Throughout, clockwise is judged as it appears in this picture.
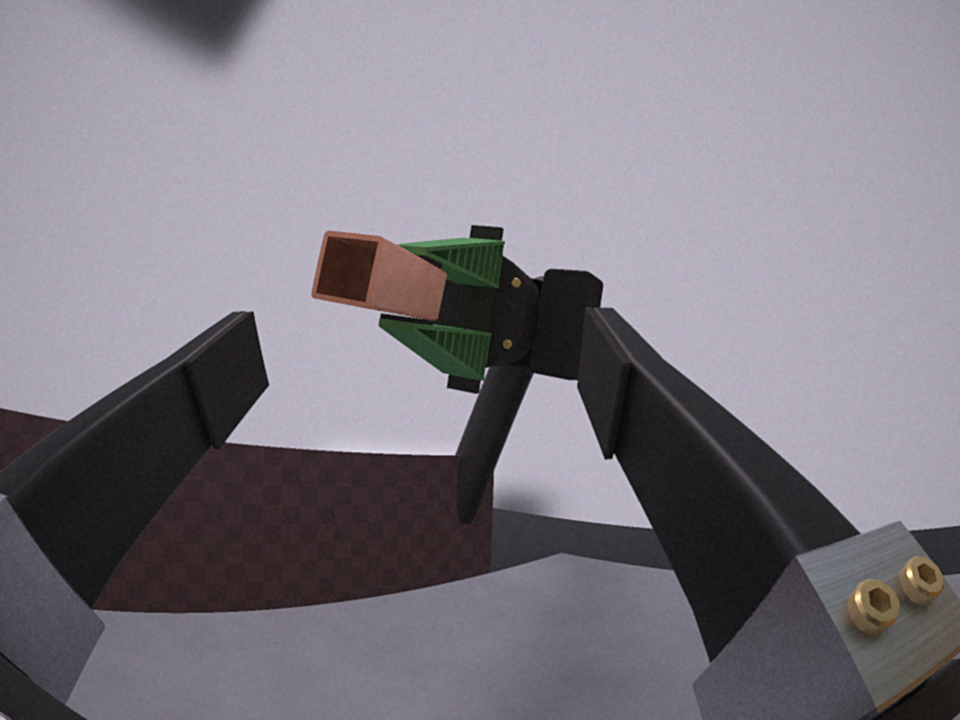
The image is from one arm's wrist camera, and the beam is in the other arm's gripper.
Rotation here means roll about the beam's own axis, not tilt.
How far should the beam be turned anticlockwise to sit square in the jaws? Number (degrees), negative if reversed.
3
